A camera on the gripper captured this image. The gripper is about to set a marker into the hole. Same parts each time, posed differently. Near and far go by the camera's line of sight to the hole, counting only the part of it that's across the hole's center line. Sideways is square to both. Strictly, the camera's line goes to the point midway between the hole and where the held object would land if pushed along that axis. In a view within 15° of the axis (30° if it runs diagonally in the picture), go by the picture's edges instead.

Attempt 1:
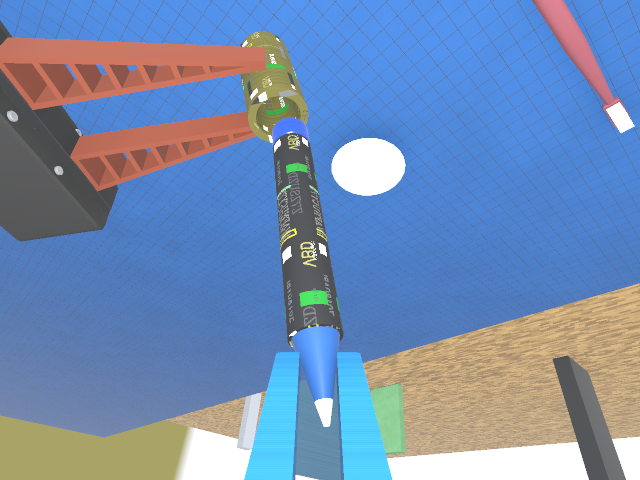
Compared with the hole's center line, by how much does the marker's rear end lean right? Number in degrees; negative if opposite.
-4.9
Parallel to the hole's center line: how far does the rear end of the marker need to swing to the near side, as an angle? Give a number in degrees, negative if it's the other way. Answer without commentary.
-1.0
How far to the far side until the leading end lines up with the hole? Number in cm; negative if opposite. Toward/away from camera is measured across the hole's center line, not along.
0.10
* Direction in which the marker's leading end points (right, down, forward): [-0.12, -0.77, 0.63]

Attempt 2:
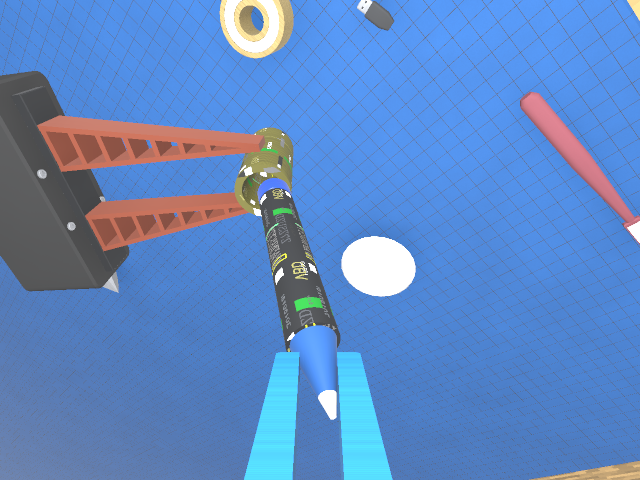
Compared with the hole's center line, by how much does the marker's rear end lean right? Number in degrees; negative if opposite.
9.6
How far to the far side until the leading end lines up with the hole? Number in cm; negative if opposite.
0.23
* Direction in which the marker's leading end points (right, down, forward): [-0.21, -0.54, 0.81]

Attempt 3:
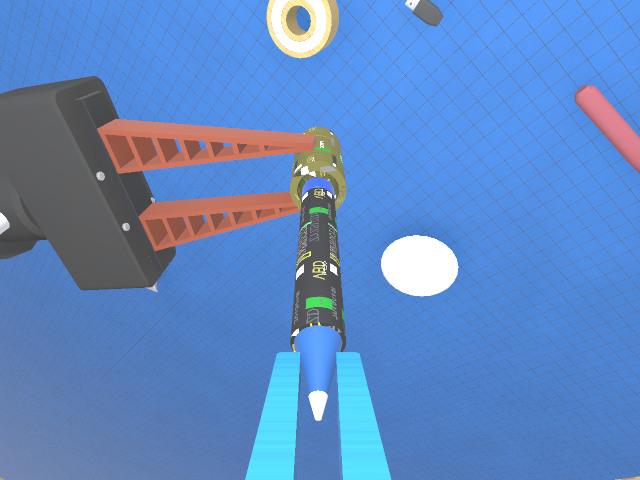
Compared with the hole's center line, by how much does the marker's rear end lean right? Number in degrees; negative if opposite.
0.0
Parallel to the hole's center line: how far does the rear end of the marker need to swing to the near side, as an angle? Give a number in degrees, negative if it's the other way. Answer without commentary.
0.0
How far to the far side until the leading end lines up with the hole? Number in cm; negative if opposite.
0.00
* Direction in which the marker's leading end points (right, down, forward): [0.00, -0.55, 0.83]

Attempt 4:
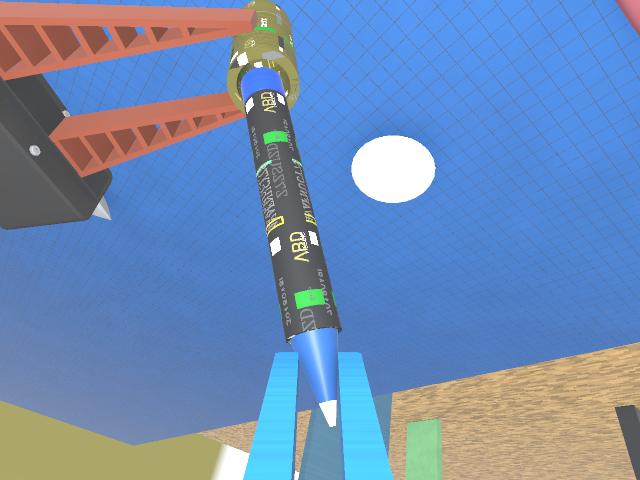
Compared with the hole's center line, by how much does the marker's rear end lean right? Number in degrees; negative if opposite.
8.5
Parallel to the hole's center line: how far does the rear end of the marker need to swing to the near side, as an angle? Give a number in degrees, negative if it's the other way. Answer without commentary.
16.4
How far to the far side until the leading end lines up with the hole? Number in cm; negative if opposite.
0.23
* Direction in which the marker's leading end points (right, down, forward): [-0.21, -0.88, 0.42]

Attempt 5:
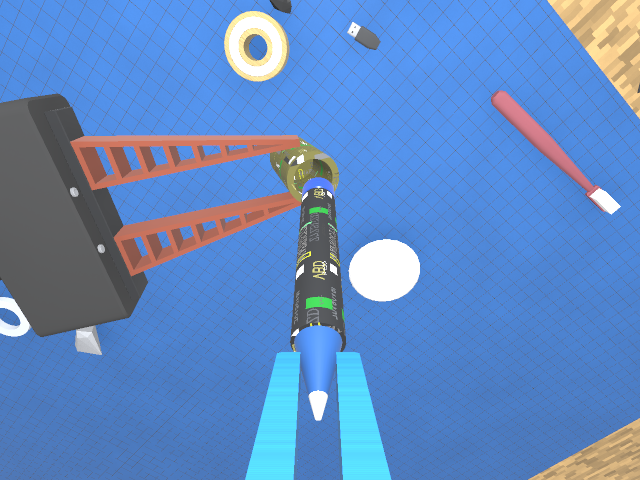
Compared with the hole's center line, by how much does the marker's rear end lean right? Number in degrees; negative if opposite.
-14.7
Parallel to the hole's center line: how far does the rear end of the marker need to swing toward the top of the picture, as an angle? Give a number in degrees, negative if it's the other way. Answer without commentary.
9.6
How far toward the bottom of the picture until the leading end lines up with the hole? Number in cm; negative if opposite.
-0.31
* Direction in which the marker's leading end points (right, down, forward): [0.00, -0.55, 0.83]

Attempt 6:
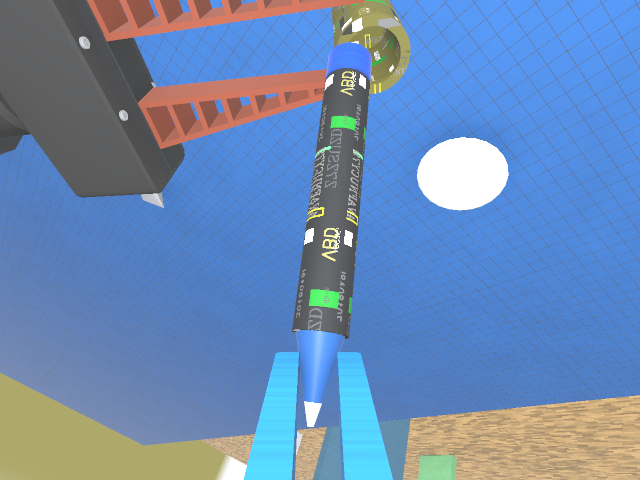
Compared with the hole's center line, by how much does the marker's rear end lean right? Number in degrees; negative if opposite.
-13.0
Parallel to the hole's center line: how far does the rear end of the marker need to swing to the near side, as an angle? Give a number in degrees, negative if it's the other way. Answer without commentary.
22.9
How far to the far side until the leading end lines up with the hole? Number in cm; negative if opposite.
0.40
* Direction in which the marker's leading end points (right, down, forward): [0.11, -0.93, 0.34]

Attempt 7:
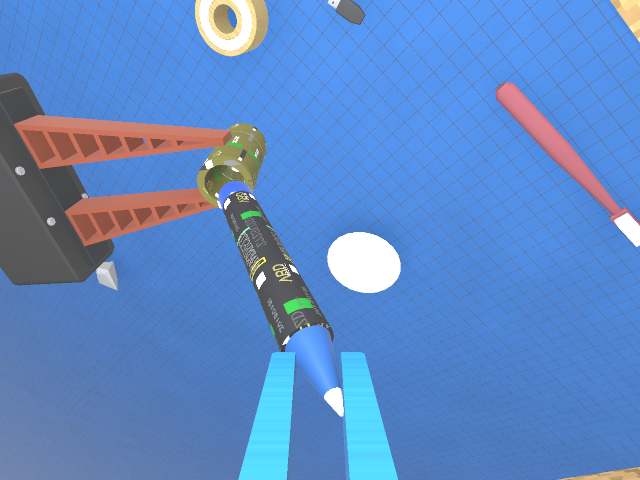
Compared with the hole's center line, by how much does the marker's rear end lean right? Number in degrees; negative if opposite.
19.8
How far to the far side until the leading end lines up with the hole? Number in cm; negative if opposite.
0.36
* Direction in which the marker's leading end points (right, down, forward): [-0.37, -0.52, 0.77]
